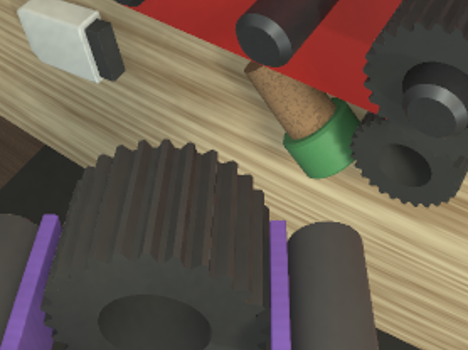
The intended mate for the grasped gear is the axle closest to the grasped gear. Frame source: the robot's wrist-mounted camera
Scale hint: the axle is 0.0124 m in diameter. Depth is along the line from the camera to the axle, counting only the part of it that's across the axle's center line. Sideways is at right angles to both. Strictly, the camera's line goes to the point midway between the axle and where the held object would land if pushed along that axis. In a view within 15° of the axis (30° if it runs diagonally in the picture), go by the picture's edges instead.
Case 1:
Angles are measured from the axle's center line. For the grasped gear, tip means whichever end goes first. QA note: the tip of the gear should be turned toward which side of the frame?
Right

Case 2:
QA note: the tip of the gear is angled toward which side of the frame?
Left

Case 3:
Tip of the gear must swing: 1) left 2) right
2

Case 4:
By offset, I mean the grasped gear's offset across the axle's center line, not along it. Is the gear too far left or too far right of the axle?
right

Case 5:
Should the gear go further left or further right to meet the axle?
left

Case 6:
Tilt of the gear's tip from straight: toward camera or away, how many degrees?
Away, 26°

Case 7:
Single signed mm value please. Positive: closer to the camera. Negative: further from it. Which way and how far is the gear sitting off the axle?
-2.4

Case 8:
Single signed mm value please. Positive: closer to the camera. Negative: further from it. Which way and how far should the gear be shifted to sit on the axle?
2.4
